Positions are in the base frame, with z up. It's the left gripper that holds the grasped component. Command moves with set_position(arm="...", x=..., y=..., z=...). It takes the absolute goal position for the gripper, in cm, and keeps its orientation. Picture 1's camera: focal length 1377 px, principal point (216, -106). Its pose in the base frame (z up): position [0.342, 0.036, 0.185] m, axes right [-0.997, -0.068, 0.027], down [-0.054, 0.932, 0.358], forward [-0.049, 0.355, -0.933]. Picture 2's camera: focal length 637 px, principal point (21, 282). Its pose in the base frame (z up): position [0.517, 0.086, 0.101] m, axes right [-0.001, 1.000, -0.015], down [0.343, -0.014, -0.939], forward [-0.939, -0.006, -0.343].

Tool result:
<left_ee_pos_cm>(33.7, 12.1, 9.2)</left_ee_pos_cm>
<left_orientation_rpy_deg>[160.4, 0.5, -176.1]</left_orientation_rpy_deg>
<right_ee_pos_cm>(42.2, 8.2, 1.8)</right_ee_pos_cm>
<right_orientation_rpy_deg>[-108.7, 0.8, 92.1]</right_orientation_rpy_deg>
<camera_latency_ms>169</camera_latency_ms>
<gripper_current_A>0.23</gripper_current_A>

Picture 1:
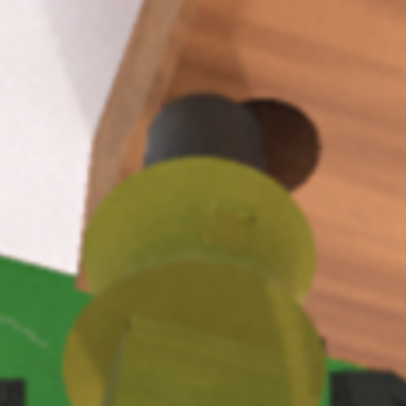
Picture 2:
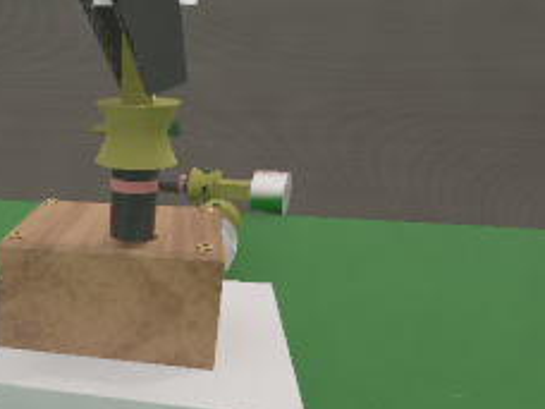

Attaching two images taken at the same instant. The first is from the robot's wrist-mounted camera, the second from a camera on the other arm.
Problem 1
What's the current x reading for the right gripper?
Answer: 42.2 cm

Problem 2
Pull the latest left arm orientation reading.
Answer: [160.4, 0.5, -176.1]
